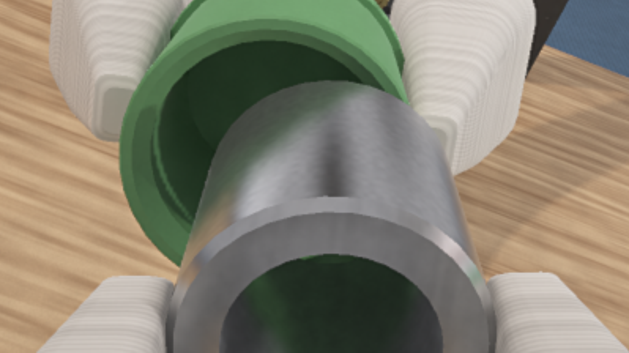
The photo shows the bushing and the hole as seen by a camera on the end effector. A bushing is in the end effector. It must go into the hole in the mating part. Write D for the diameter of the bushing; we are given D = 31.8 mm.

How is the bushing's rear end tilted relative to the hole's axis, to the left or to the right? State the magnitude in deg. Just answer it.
0.5° right

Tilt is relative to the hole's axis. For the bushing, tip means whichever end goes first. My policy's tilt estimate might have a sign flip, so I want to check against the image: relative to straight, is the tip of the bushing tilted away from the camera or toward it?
The tip is tilted toward the camera.

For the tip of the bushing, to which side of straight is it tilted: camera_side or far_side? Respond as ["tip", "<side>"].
["tip", "camera_side"]

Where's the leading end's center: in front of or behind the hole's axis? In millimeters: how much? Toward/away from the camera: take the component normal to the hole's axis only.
2.9 mm behind

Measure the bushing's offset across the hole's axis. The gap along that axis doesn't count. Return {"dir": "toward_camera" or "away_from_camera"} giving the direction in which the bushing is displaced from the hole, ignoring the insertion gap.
{"dir": "away_from_camera"}

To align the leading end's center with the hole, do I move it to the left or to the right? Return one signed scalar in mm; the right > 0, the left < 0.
-8.3

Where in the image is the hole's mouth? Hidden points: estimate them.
(269, 162)

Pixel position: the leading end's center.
(330, 193)

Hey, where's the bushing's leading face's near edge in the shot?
(341, 81)

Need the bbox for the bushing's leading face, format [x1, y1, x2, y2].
[208, 80, 452, 296]

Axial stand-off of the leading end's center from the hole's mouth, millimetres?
1.5 mm

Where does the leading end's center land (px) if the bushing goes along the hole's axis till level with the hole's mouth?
(330, 187)
